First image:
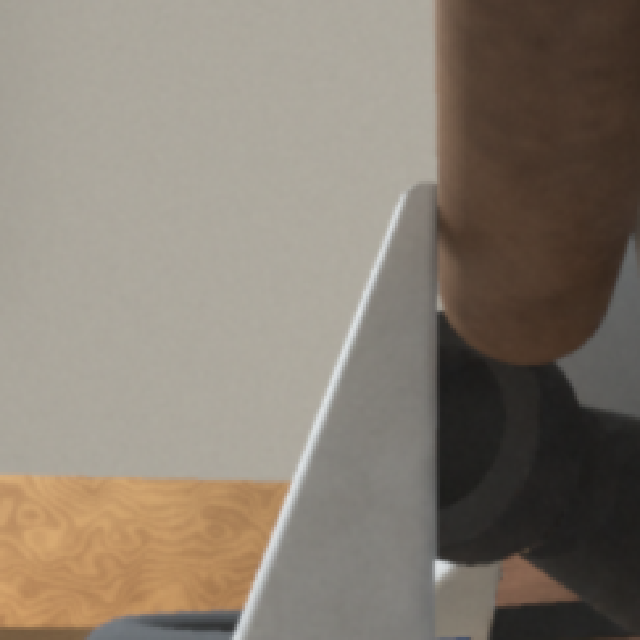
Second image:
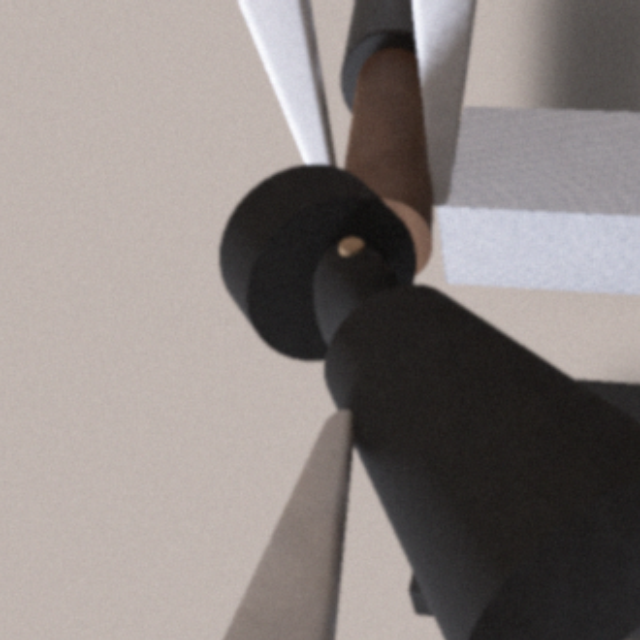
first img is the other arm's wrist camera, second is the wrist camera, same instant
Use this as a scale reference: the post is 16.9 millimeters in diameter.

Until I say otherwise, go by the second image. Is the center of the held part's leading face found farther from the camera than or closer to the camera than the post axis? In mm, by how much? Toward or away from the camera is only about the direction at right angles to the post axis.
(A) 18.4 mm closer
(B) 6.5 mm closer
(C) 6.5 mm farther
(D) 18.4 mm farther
B
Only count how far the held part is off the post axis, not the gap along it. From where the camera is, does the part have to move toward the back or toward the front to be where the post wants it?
back
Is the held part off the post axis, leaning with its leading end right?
no
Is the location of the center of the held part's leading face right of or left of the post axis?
left
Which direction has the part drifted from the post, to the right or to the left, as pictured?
It has drifted to the left.
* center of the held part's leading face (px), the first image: (429,426)
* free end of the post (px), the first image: (525,284)
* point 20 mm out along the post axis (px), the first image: (514,358)
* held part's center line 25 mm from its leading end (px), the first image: (534,472)
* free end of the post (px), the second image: (383,243)
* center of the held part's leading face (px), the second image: (305,248)
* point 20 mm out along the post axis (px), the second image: (377,316)
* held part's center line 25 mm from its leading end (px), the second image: (384,339)
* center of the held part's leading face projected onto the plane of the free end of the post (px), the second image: (315,196)
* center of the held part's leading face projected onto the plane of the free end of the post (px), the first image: (426,377)
